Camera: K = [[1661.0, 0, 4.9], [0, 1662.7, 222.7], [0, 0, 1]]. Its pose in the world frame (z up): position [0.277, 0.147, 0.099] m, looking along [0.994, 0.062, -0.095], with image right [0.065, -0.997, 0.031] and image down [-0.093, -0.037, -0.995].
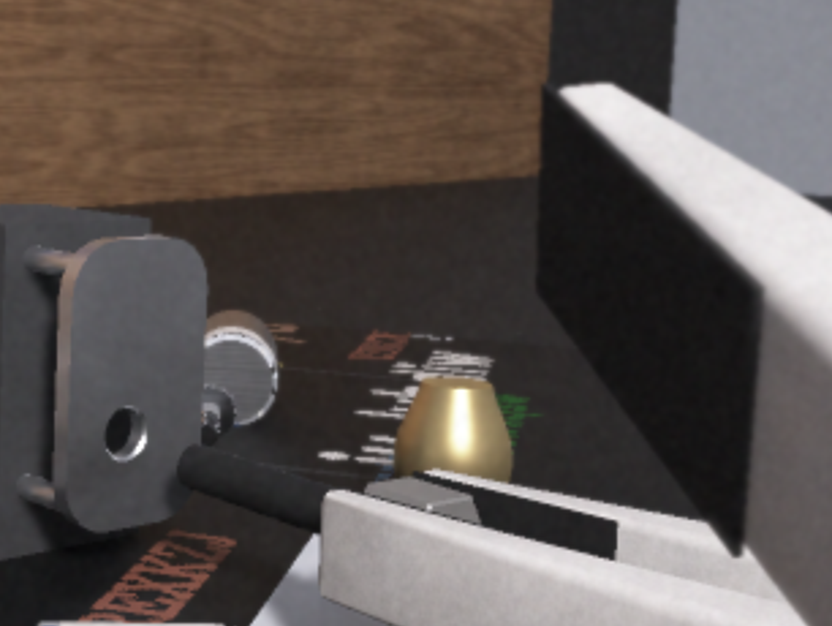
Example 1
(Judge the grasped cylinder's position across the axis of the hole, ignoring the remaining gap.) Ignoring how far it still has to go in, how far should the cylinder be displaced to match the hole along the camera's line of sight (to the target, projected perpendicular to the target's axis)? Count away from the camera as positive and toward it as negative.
-9.5 mm
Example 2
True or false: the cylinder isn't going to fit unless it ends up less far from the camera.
True
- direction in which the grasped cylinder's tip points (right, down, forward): [-0.57, -0.10, 0.82]
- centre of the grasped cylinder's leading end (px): (194, 466)
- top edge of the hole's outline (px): (133, 409)
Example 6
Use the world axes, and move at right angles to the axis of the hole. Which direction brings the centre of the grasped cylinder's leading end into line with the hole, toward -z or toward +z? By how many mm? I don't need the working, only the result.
+z, 5.2 mm
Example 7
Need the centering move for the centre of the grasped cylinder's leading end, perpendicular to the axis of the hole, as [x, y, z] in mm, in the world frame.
[-5.4, 6.3, 5.2]
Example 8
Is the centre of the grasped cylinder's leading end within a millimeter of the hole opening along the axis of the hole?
no
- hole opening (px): (126, 433)
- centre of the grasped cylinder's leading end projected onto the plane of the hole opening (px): (156, 454)
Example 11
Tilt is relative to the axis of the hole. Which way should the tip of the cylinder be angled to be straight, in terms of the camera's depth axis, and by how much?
Toward the camera, 2.3°
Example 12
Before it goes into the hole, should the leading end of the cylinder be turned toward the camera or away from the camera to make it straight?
toward
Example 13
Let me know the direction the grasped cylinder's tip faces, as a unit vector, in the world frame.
[0.79, 0.62, 0.01]
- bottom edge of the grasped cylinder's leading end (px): (187, 488)
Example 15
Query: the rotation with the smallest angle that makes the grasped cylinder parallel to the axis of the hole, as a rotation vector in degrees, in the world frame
[0, 0, 3]
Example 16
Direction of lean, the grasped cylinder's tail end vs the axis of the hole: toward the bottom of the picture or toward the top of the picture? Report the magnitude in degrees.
down, 1.3°
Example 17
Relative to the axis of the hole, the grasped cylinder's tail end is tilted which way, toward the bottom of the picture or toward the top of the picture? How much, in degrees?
down, 1.3°
